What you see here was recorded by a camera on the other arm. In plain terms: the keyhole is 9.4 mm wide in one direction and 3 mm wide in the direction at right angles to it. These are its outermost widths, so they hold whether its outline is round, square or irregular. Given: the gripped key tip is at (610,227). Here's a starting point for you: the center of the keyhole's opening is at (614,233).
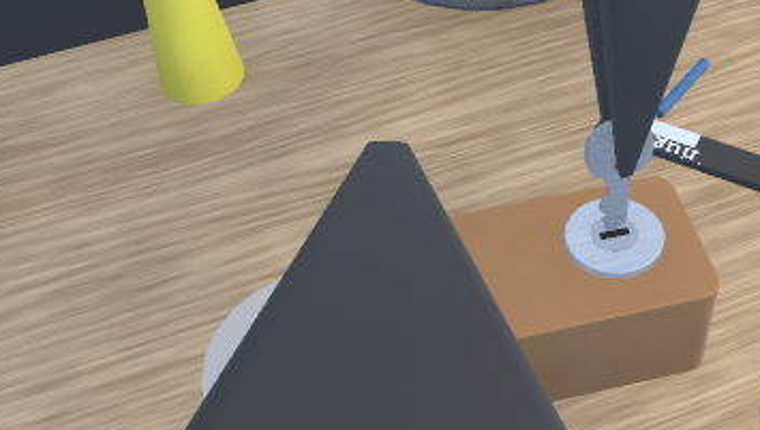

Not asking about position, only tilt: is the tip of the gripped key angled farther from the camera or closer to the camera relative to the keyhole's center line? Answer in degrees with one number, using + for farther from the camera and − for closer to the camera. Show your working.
If it were straight, the gripped key would be seen about 42° from end-on
It's seen about 45° from end-on
Its tail end leans 45 - 42 = 3° farther from the camera, so its tip points closer to the camera
Final answer: -3
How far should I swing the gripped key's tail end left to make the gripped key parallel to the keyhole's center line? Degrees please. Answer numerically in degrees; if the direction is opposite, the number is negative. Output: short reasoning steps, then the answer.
Tip at (610,227)
20 mm back along its center line: (615,179)
If it were straight, that would be at (614,182)
The difference has a component of 1.0 px right
At about 3.45 px/mm, that's 1.0 / 3.45 = 0.3 mm
Its tail end leans asin(0.3 / 20) = 1° that way, so its tip points left
Final answer: +1
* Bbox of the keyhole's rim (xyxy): [598, 227, 630, 240]
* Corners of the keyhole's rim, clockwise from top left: (598,233), (627,227), (630,234), (601,240)
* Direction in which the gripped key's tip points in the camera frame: [0.01, 0.66, 0.75]
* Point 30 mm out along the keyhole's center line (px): (621,164)
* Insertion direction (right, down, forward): [0.03, 0.62, 0.78]
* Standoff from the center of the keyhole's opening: 2.9 mm
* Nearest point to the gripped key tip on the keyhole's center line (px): (614,227)
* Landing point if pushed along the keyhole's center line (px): (609,234)
